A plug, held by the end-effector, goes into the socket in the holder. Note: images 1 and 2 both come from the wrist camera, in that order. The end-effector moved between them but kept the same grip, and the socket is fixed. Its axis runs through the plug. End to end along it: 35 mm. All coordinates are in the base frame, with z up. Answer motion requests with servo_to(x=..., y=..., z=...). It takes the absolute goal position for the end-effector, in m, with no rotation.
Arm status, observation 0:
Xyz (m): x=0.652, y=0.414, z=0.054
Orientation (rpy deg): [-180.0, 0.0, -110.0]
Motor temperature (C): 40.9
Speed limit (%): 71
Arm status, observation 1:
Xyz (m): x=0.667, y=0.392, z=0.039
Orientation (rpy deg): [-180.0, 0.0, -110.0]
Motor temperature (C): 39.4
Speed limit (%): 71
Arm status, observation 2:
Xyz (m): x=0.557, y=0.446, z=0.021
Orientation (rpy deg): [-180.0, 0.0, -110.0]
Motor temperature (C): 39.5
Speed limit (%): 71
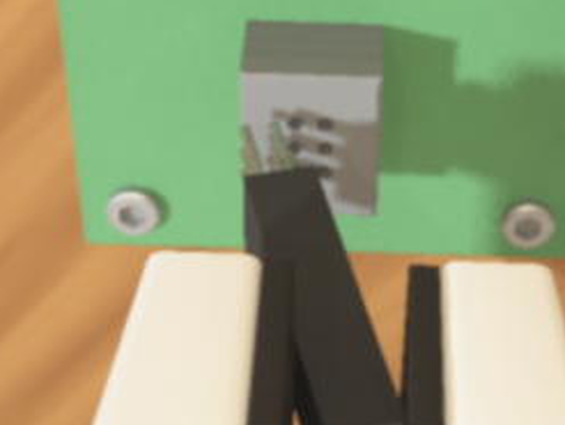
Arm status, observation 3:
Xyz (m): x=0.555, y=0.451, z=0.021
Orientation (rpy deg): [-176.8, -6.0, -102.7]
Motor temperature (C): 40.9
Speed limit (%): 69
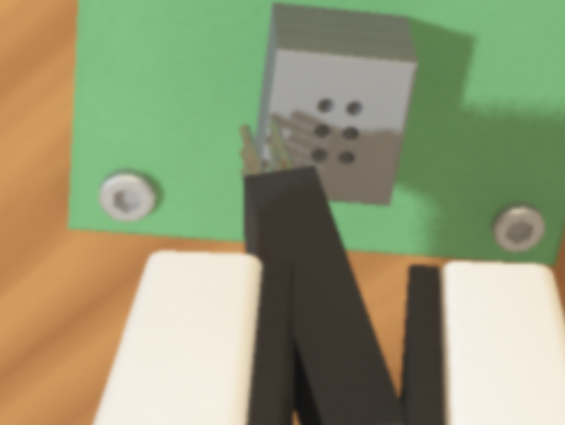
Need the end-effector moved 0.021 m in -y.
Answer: servo_to(x=0.555, y=0.430, z=0.021)
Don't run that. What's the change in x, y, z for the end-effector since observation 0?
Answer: x=-0.097, y=0.037, z=-0.033
